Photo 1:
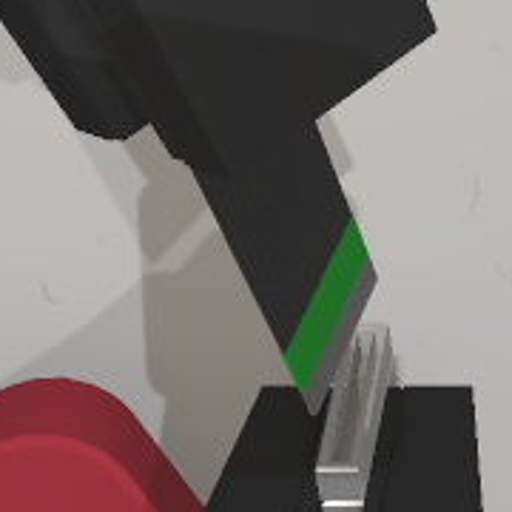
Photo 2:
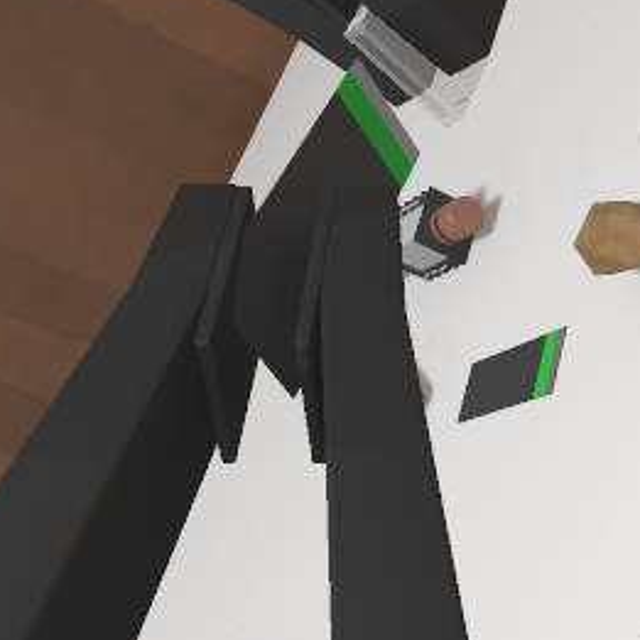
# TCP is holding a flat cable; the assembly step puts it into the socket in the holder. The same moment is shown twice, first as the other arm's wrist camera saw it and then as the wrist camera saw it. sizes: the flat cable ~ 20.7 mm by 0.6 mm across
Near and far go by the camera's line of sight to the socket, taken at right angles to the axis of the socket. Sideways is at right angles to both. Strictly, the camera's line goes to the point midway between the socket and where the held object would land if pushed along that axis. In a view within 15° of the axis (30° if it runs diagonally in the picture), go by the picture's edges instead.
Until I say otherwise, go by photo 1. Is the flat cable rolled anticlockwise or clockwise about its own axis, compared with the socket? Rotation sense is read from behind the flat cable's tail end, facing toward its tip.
clockwise

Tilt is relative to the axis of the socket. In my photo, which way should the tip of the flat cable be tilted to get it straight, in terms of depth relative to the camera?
Toward the camera

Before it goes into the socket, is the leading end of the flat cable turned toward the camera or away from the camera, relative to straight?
away

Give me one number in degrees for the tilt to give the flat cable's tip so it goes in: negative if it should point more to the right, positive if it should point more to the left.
+10°

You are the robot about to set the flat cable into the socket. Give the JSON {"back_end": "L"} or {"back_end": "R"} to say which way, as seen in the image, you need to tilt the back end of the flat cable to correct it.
{"back_end": "R"}

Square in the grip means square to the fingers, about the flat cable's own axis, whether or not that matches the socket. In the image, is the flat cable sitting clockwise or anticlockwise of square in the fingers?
anticlockwise

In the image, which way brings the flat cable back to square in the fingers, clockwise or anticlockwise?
clockwise

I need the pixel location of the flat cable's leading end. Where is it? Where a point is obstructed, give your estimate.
x=346, y=344

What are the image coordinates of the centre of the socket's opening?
x=353, y=390

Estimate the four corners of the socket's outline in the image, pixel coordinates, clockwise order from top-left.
x=357, y=328, x=373, y=328, x=348, y=459, x=330, y=459

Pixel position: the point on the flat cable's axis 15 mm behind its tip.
x=303, y=247

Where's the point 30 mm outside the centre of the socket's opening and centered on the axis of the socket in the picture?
x=314, y=175

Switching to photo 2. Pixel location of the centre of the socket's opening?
x=403, y=78

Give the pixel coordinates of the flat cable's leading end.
x=388, y=107

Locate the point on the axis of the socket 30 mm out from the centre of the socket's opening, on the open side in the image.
x=340, y=205

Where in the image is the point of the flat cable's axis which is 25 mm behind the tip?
x=337, y=196

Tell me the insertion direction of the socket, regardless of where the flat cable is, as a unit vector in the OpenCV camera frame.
[0.29, -0.72, 0.63]

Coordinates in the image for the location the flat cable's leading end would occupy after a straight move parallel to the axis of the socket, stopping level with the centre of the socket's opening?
x=402, y=79

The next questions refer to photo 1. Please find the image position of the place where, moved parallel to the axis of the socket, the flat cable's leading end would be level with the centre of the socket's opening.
x=354, y=390
